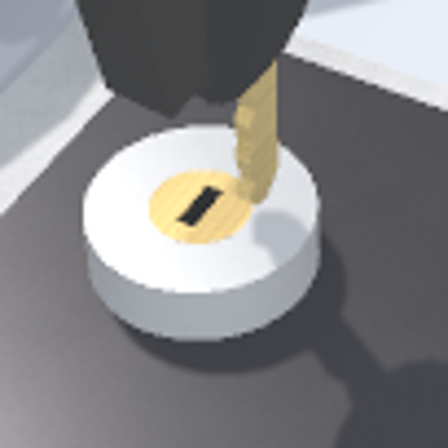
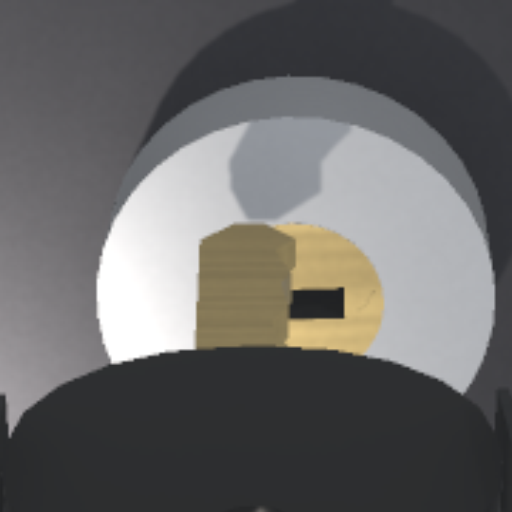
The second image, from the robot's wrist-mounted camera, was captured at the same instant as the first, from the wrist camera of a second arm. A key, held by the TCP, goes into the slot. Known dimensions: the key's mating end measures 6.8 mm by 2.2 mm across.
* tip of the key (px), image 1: (256, 197)
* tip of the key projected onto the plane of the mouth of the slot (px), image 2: (251, 225)
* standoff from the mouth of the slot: 2.1 mm
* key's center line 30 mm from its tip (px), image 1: (249, 16)
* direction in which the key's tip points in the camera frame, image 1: [0.01, 0.70, 0.72]
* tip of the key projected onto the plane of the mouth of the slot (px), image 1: (256, 209)
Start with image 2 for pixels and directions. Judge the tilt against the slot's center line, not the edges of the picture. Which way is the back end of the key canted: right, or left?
It's canted right.
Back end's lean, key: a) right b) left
a
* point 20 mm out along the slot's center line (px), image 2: (288, 443)
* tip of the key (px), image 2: (249, 237)
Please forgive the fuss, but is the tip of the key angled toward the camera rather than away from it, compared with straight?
No
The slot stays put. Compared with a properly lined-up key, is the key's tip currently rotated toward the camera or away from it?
The tip is rotated 3° away from the camera.
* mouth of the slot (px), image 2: (295, 304)
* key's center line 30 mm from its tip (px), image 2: (252, 434)
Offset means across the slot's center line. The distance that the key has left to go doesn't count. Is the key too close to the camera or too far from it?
Too close
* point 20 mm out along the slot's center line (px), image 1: (191, 82)
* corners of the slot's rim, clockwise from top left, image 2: (245, 291), (343, 287), (344, 317), (247, 321)
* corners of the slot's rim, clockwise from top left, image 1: (207, 185), (224, 191), (193, 227), (176, 221)
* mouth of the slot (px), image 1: (200, 206)
